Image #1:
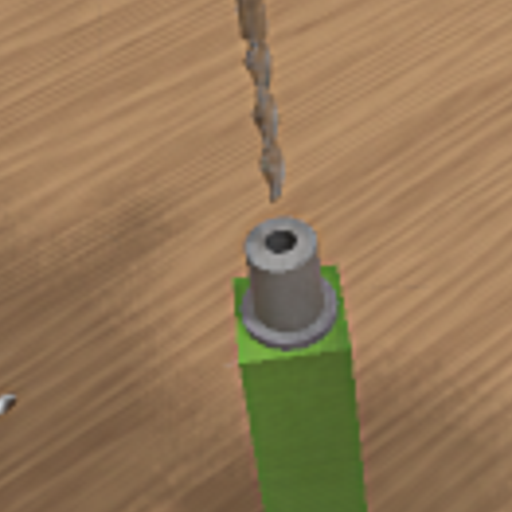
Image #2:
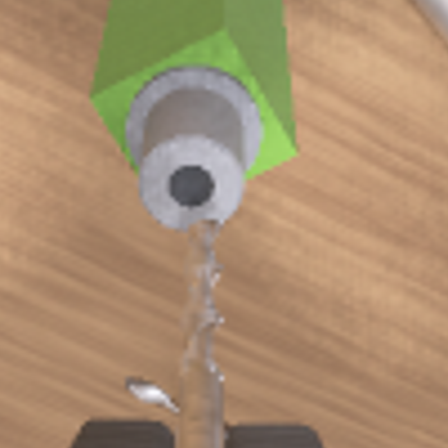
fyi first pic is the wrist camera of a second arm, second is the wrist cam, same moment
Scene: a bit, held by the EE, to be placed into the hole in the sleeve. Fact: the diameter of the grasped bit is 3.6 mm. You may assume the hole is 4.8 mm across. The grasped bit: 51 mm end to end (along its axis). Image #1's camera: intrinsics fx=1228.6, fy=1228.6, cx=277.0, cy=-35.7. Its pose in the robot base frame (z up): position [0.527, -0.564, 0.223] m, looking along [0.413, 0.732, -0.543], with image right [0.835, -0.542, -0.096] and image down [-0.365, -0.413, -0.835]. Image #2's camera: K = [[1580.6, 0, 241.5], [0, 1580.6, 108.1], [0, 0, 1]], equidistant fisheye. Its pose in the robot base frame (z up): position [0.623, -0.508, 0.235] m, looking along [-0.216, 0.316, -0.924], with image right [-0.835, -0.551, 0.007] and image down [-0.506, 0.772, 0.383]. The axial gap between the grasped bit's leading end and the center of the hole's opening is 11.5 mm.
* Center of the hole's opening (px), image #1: [280, 241]
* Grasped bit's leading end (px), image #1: [275, 193]
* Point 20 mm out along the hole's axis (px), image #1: [267, 139]
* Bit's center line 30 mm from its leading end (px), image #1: [253, 23]
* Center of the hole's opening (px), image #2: [191, 186]
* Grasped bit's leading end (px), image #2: [205, 227]
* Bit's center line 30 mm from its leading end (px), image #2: [200, 399]
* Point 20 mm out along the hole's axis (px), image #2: [186, 280]
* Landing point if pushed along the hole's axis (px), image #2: [207, 176]
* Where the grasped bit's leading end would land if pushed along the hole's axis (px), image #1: [283, 251]

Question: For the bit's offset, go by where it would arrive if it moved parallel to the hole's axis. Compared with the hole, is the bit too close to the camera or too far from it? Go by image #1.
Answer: Too close

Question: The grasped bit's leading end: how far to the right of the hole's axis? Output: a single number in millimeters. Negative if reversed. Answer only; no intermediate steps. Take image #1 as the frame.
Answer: +0.2

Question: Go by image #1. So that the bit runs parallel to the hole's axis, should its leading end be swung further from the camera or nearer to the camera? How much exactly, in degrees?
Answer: 0 degrees

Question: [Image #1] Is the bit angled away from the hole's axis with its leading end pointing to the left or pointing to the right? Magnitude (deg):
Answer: 0 degrees

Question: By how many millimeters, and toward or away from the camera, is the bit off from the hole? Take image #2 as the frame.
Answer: 1.2 mm toward the camera.

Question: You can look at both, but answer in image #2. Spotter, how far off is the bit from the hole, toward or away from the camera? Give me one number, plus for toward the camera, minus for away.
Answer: +1.2 mm
